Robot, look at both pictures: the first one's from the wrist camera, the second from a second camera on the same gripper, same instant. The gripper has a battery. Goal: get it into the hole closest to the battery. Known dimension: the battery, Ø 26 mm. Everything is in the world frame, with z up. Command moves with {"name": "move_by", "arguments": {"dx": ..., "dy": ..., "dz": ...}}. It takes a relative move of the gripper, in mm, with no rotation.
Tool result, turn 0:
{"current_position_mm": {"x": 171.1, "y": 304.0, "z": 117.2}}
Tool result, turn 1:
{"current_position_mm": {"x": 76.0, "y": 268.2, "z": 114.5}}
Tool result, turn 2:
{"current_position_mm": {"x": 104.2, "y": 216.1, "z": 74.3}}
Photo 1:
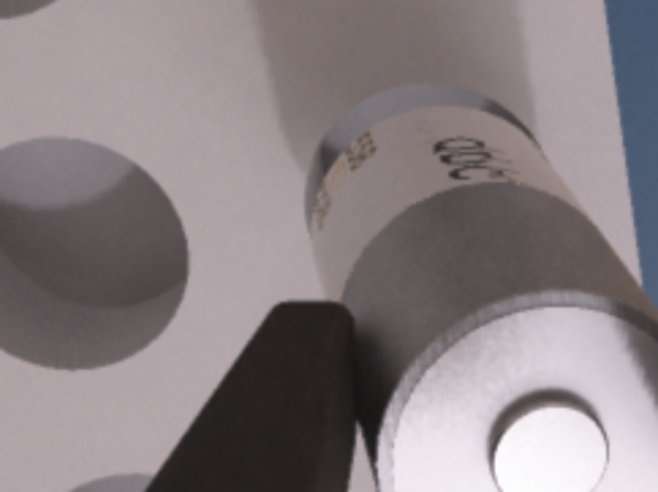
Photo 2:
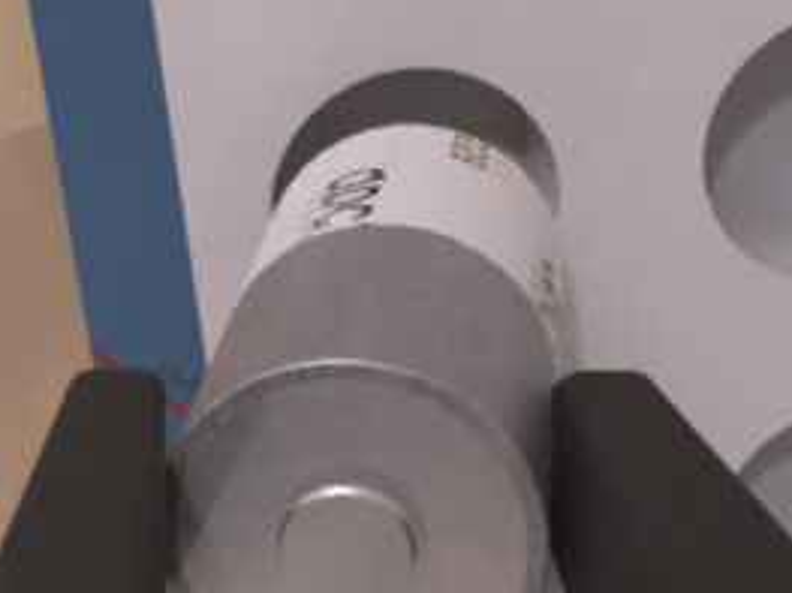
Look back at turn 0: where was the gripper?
{"x": 171.1, "y": 304.0, "z": 117.2}
